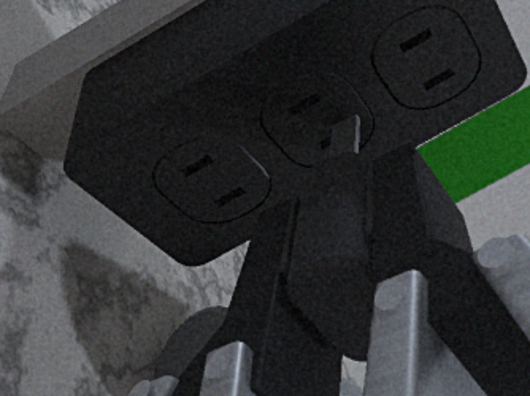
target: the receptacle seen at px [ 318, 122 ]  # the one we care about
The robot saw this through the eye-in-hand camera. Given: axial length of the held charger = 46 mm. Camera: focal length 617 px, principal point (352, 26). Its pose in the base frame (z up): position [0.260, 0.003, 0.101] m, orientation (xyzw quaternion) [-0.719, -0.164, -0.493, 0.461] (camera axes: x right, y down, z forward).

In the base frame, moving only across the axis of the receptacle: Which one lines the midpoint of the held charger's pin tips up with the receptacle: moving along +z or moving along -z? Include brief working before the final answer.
Move right ≈ -7.8 mm, along [0.27, 0.00, 0.96]
Move to the far side ≈ -7.4 mm, along [0.96, 0.00, -0.27]
z: -7.8 × 0.96 + -7.4 × -0.27 = -5.5 mm
Final answer: -z
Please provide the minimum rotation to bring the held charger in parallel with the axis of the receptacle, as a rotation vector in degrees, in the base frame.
[-10, 0, 12]
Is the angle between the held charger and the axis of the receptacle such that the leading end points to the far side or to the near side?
far side
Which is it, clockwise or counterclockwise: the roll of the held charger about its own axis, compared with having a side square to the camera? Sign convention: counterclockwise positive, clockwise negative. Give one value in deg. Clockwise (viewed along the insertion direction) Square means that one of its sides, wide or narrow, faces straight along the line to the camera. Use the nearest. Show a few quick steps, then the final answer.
Across its leading end, its midline runs from (349, 146) to (373, 135)
Square to the camera, that would run from (347, 140) to (375, 141)
So it's rolled about 34° counterclockwise
Final answer: 34
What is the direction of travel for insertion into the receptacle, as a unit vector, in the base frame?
[0.00, 1.00, 0.00]
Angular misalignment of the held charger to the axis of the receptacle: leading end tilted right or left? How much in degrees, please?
right, 13°
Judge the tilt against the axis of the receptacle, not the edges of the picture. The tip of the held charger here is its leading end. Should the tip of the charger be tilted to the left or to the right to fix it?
The tip should be tilted to the left.
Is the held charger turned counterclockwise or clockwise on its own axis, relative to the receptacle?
counterclockwise
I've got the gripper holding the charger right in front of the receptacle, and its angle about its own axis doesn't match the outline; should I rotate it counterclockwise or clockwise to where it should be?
Rotate it 3° clockwise.
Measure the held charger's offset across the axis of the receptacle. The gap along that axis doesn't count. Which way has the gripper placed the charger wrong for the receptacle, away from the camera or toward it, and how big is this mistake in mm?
Away from the camera, 7.4 mm.
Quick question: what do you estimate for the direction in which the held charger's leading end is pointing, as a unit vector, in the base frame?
[0.21, 0.96, 0.18]
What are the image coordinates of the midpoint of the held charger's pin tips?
(361, 141)
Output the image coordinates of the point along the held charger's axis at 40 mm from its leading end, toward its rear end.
(355, 284)
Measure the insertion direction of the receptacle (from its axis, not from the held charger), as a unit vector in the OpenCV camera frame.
[-0.22, -0.52, 0.83]
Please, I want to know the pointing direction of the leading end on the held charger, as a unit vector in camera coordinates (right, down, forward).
[0.04, -0.44, 0.90]
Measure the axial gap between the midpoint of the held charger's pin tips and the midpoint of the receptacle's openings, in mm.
2.1 mm
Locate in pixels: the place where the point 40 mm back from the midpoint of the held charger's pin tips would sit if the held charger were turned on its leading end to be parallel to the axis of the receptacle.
(414, 296)
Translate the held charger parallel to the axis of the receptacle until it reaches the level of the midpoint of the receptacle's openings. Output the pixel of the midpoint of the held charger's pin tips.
(359, 135)
